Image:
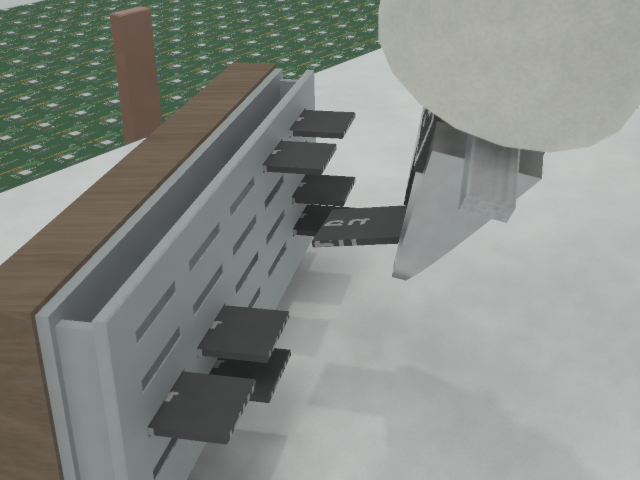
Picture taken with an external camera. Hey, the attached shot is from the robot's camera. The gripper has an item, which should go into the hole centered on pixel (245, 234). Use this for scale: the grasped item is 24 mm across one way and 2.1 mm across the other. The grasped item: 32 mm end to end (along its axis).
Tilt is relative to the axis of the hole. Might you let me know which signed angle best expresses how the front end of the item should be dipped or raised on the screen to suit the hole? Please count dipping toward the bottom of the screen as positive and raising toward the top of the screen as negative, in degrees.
-7°

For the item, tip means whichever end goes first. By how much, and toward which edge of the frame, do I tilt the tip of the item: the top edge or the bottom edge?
7° toward the top edge

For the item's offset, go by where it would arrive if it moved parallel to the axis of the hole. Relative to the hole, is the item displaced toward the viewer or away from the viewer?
Away from the viewer

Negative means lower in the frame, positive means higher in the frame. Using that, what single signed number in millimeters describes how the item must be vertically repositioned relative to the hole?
-4.0 mm

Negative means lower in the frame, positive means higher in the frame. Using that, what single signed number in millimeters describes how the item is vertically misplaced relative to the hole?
+4.0 mm

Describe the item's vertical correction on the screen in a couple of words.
Move it down

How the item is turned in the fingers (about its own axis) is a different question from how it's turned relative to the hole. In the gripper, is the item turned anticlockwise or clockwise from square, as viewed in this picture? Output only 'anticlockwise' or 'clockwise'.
clockwise

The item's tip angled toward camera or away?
away

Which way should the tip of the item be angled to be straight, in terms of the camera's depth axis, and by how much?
Toward the camera, 7°

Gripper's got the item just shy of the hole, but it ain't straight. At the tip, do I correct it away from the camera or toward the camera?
Toward
